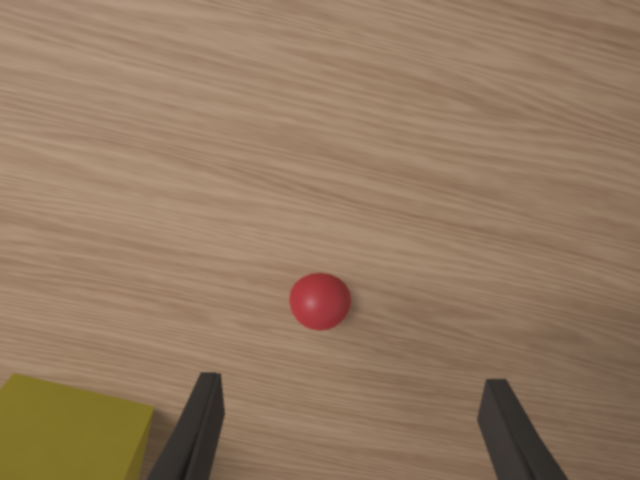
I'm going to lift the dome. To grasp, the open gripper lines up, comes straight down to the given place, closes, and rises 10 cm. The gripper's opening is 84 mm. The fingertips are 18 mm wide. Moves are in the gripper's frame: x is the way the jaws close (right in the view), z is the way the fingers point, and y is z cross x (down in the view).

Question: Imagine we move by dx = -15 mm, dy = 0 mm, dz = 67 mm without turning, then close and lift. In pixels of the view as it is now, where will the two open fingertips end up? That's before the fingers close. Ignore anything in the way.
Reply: (219, 283) and (406, 287)

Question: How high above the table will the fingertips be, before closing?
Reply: 11 mm

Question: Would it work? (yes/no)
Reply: no

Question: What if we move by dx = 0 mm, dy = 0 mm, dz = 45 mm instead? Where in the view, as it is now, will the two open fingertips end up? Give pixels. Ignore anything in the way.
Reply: (244, 313) and (450, 317)

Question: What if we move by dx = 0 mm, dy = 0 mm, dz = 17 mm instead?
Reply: (232, 357) and (467, 363)

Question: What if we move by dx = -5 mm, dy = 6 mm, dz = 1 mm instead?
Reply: (210, 404) and (461, 410)

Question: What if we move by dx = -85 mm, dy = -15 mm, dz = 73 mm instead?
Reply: (64, 245) and (250, 248)

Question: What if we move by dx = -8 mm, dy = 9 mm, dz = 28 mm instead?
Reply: (219, 356) and (436, 361)

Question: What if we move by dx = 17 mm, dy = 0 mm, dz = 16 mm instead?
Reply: (279, 362) and (516, 367)

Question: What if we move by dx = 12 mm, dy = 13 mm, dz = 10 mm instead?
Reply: (264, 402) and (500, 407)

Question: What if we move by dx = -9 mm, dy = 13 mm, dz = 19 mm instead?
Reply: (211, 381) and (435, 386)
